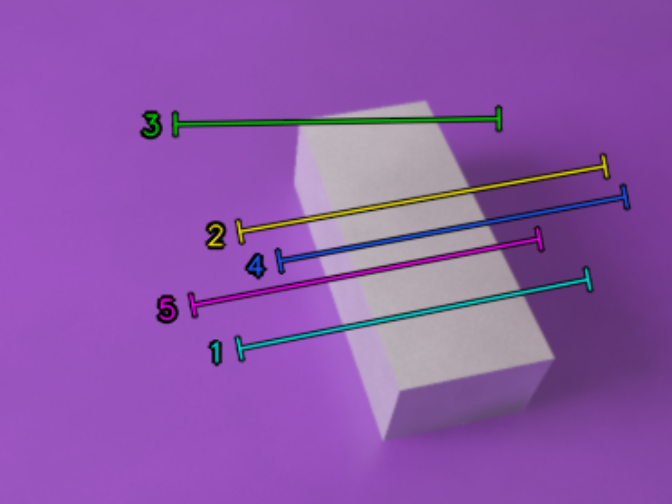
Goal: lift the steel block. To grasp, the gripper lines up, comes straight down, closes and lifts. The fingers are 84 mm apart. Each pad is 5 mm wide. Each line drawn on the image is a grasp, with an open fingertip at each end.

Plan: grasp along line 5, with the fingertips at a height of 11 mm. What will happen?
It's held firmly, and lifts cleanly.
